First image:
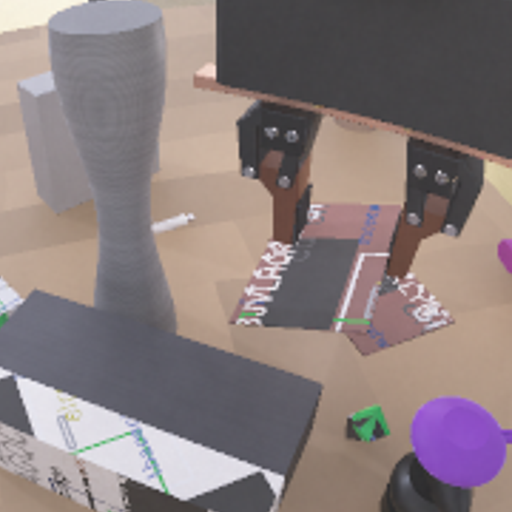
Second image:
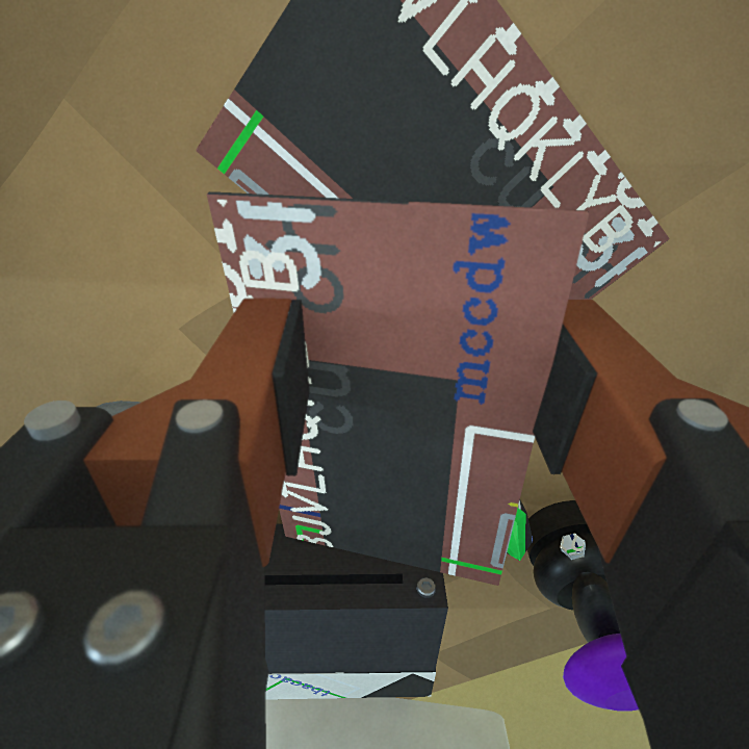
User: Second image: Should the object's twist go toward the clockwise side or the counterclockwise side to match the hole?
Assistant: counterclockwise
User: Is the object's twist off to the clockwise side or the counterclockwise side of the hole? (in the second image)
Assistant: clockwise
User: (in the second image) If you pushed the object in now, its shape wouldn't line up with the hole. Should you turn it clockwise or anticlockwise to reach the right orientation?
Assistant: Turn it anticlockwise.
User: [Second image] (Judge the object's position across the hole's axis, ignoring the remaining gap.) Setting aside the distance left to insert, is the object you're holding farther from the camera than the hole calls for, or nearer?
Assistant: Nearer
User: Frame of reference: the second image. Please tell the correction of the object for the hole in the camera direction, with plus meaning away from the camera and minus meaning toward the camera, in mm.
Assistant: +9.2 mm
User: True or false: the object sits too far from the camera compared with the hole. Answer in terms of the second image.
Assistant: False
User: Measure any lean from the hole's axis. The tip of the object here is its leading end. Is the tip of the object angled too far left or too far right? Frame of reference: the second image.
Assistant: Too far right
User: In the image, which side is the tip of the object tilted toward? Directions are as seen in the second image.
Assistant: Right
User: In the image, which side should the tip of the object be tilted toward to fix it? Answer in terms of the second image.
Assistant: Left
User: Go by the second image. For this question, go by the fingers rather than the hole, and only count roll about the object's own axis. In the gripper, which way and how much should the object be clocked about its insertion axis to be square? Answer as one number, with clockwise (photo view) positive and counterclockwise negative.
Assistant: -16°
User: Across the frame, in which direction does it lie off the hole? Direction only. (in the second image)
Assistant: right
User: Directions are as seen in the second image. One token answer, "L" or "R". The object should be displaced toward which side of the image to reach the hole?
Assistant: L
